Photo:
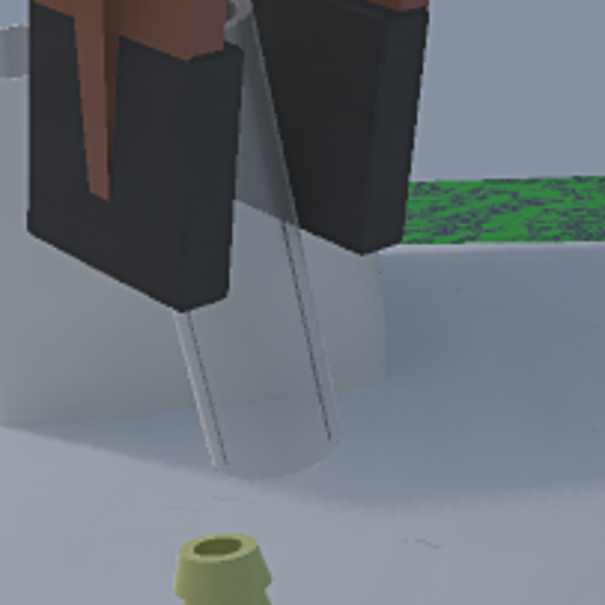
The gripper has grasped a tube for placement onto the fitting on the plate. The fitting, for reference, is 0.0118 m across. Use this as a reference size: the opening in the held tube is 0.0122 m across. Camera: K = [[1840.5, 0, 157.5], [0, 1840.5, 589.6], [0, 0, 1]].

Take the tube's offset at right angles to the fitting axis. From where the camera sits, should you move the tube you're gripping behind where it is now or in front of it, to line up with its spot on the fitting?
Behind

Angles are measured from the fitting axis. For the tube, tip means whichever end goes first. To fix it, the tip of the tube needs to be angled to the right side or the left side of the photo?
It needs to be angled to the left side.

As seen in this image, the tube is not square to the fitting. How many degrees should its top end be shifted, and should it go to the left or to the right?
7 degrees, to the right

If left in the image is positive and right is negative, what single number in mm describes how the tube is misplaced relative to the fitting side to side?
-7.9 mm

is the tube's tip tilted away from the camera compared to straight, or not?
yes

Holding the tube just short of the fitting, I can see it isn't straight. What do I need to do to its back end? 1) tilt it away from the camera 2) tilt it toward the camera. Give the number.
1

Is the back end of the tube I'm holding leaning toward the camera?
Yes.
